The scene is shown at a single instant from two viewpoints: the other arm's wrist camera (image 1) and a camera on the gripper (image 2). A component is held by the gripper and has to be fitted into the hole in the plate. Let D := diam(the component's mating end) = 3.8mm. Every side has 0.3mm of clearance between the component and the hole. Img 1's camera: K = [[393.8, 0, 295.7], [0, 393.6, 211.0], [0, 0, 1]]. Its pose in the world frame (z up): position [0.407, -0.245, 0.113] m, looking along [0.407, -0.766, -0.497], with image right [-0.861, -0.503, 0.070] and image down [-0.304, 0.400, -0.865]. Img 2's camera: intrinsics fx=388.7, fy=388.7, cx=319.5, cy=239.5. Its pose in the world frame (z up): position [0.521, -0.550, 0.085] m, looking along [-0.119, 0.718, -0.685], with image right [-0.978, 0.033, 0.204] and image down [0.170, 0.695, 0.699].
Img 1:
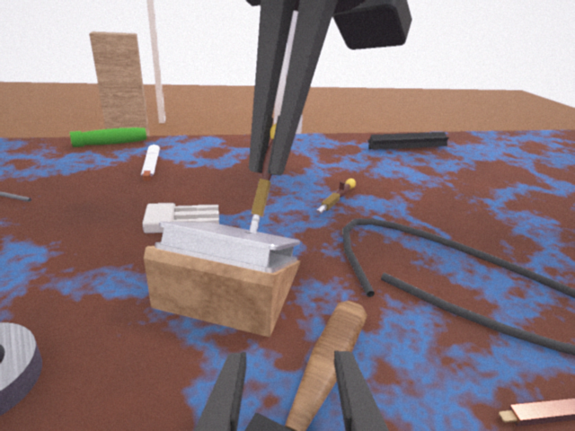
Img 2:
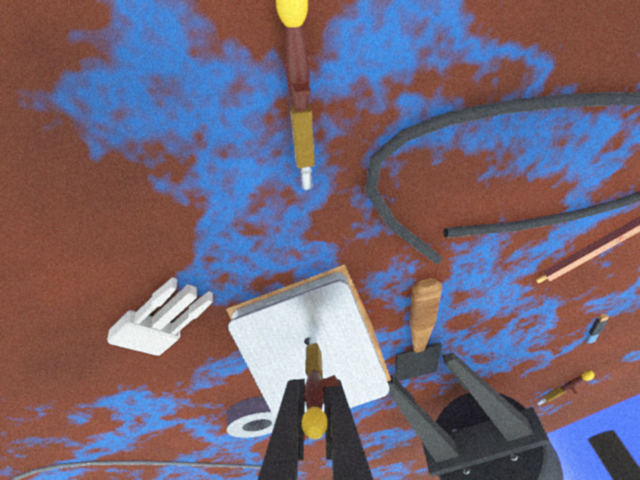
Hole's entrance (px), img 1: (248,232)
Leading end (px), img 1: (252,233)
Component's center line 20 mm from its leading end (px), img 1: (261,197)
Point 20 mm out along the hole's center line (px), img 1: (254,196)
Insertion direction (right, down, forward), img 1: [-0.18, 0.98, 0.00]
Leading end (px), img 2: (313,339)
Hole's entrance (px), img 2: (308,341)
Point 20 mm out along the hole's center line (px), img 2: (308,367)
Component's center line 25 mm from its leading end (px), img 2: (313,368)
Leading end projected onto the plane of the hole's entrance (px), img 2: (313,339)
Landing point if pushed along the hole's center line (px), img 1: (252,233)
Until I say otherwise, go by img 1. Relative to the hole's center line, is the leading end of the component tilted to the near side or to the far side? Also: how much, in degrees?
4.2° to the near side
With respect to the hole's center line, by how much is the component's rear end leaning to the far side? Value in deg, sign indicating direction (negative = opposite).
+4.2
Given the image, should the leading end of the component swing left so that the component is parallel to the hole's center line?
No
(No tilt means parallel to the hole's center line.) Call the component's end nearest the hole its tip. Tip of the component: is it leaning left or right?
Left.
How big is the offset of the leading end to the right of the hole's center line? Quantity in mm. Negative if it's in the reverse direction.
+2.4
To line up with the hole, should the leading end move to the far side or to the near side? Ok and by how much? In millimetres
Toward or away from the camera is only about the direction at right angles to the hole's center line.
0.6 mm to the far side
